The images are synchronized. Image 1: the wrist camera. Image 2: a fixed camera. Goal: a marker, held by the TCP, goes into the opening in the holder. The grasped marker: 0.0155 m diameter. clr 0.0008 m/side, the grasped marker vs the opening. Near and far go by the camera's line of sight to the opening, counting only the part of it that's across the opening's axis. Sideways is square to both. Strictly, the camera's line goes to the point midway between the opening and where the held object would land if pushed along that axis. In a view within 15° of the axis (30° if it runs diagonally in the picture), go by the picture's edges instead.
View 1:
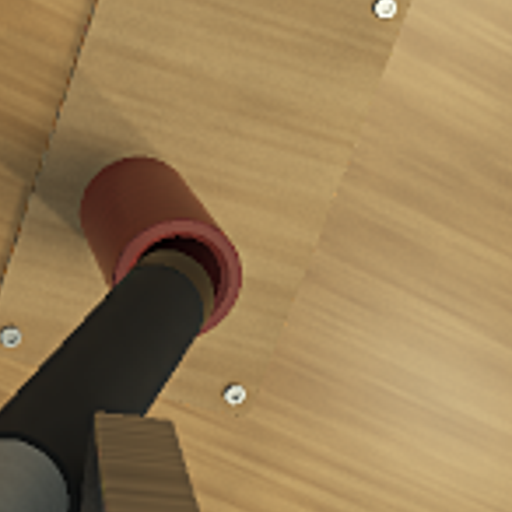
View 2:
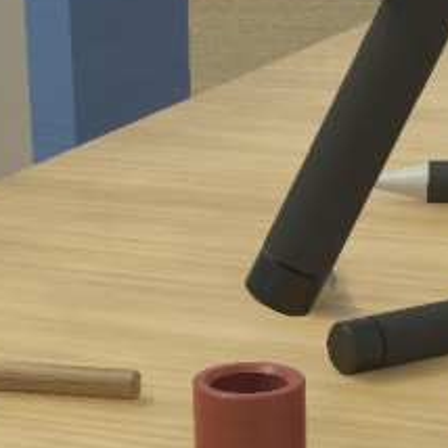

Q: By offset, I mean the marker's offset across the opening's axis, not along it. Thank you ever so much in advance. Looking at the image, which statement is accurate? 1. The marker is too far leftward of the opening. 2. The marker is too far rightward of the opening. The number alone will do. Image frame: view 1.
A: 1
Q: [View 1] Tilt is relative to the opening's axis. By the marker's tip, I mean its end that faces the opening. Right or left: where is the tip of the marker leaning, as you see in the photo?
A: right
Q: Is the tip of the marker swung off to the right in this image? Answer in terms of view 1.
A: Yes.
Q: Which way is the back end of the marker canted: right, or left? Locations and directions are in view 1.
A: It's canted left.
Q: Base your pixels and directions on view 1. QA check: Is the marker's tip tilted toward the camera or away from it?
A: The tip is tilted 17° away from the camera.
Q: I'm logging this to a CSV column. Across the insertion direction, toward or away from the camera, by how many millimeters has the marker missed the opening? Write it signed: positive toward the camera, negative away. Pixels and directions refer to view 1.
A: 8
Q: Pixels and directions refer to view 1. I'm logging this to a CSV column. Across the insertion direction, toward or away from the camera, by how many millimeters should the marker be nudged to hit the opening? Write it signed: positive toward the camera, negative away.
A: -8
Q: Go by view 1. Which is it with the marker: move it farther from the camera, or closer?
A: Move it farther from the camera, 8 mm.
